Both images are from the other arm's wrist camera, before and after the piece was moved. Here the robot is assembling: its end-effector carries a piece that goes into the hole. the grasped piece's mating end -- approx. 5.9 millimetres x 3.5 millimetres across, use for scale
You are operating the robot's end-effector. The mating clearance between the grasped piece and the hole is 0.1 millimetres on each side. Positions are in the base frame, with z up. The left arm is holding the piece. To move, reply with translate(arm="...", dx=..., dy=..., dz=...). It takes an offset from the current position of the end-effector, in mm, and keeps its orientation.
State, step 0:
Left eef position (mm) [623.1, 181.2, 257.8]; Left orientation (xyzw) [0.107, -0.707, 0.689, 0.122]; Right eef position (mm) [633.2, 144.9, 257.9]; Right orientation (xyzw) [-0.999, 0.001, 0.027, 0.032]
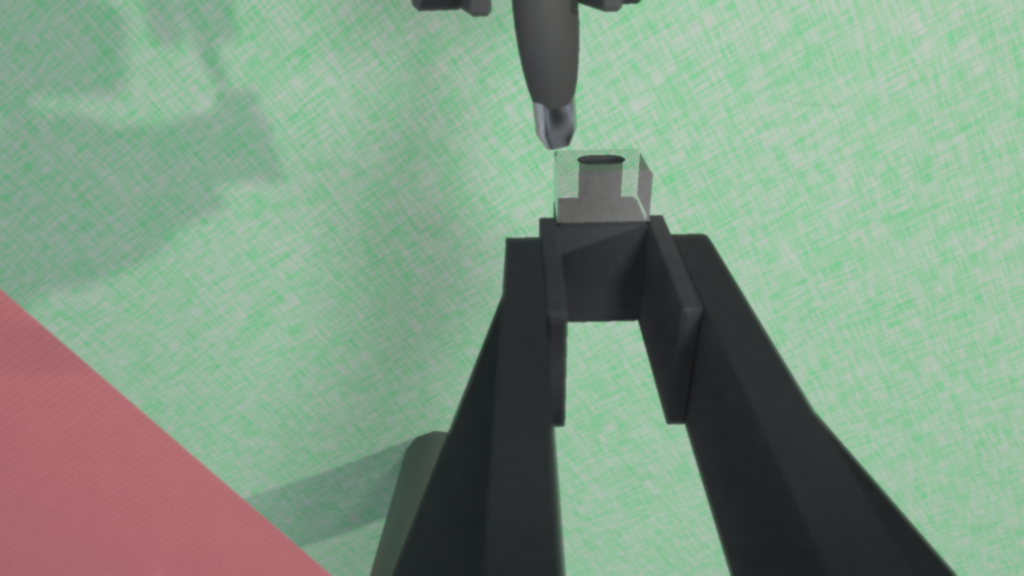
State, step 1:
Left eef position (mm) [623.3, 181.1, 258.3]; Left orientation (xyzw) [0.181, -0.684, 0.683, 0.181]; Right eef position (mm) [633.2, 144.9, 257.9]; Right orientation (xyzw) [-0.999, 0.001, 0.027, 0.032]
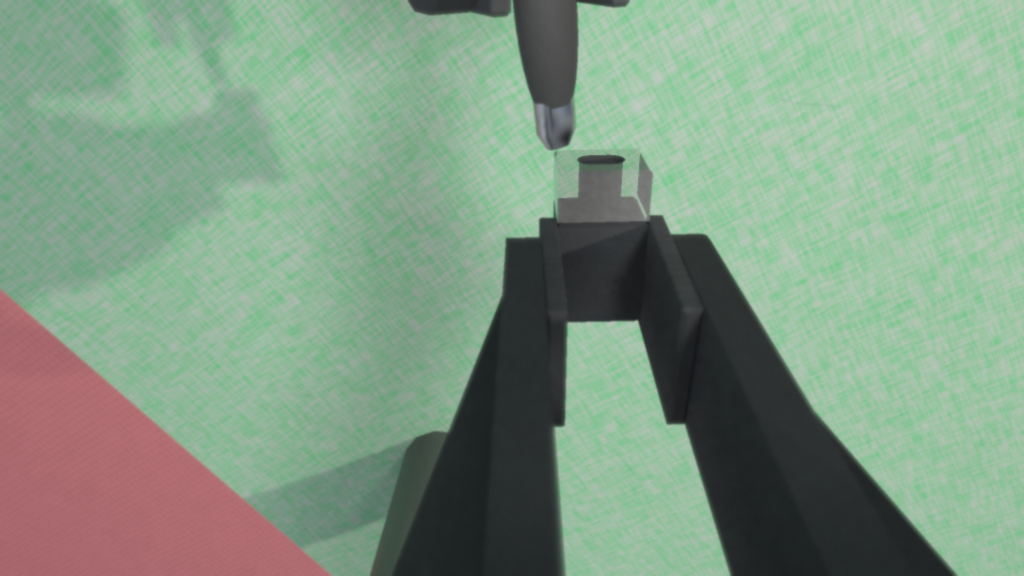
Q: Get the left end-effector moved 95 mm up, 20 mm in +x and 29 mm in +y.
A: translate(arm="left", dx=20.0, dy=29.0, dz=95.0)

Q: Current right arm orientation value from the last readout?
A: [-0.999, 0.001, 0.027, 0.032]
